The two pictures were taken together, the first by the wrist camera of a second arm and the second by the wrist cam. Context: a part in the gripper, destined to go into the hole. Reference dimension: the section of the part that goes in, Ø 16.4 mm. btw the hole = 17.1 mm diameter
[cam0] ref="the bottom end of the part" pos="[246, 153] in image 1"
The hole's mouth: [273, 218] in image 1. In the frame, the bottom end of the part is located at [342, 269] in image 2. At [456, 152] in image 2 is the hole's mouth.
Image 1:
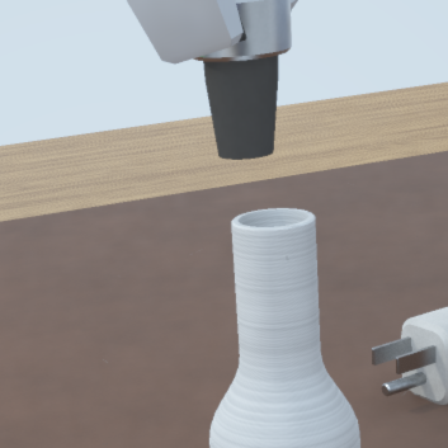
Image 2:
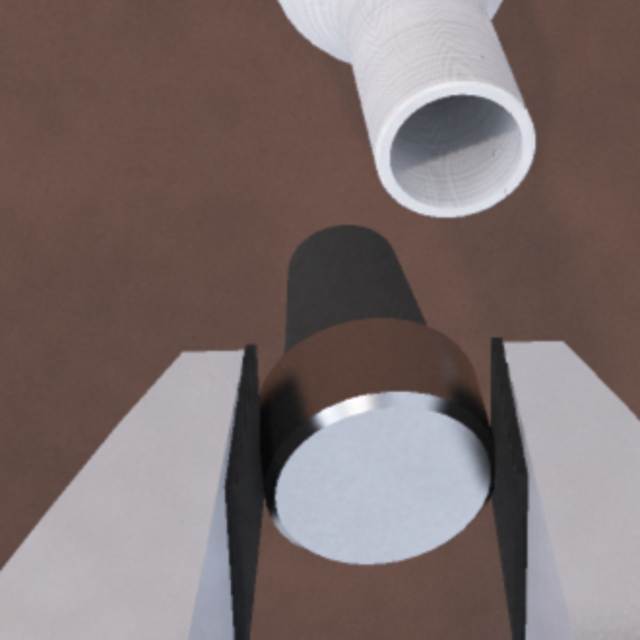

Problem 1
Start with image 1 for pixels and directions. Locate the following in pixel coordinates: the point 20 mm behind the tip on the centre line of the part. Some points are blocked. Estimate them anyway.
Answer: [241, 64]

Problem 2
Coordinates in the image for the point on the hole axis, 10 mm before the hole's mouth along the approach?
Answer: [271, 177]

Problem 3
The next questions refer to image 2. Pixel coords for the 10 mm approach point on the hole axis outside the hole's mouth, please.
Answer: [471, 197]

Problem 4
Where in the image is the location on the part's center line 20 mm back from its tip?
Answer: [364, 384]

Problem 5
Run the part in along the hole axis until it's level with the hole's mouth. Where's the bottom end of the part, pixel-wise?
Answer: [324, 175]

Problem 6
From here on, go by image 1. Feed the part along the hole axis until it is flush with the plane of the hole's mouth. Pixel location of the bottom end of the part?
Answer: [250, 236]

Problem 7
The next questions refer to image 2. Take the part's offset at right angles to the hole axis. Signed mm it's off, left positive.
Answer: 16.7 mm

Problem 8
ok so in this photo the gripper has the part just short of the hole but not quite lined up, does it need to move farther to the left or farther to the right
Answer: farther to the right
